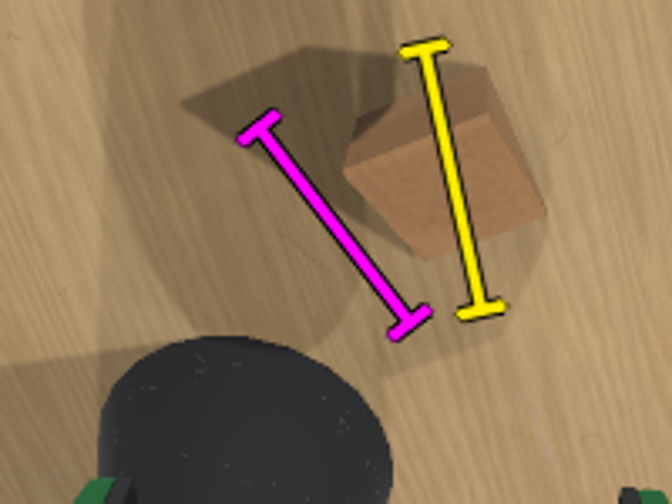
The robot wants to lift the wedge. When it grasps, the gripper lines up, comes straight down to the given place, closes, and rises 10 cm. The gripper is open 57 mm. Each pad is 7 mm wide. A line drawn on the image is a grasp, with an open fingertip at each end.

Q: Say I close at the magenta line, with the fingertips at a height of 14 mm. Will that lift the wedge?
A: No
